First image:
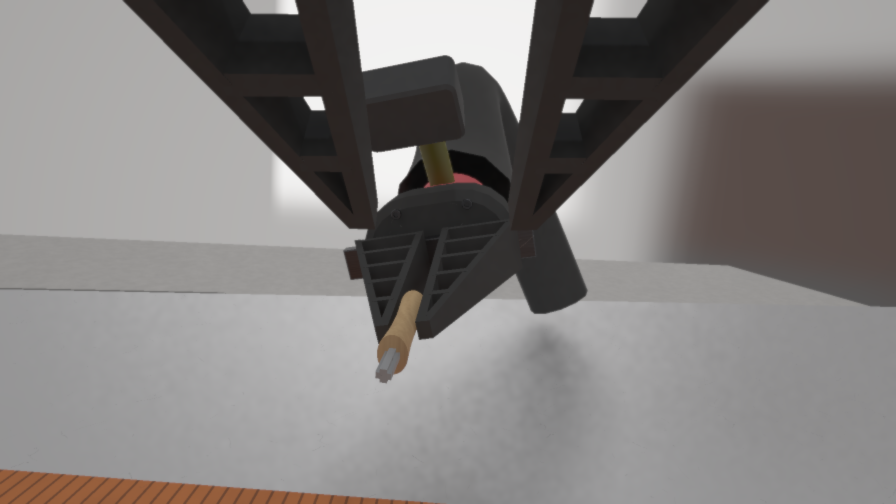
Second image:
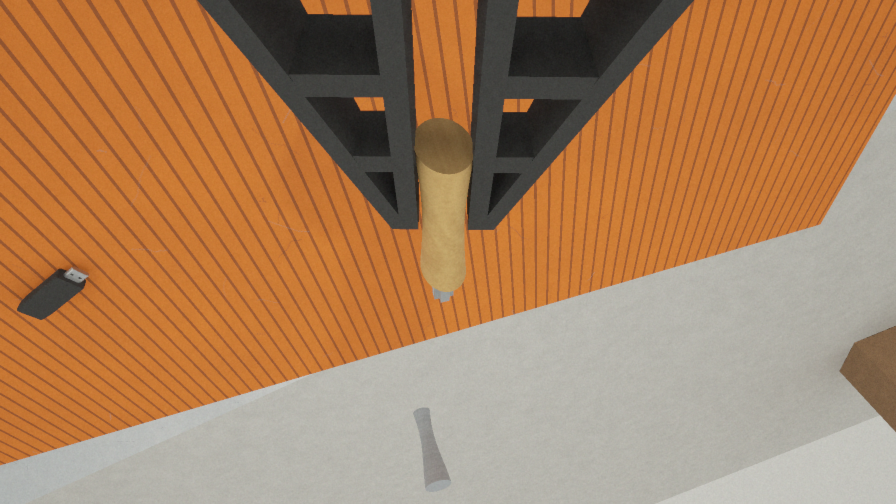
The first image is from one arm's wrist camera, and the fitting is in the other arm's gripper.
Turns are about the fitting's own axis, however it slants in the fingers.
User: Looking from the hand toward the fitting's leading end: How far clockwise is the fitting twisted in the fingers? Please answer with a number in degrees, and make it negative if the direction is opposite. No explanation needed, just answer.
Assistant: -14
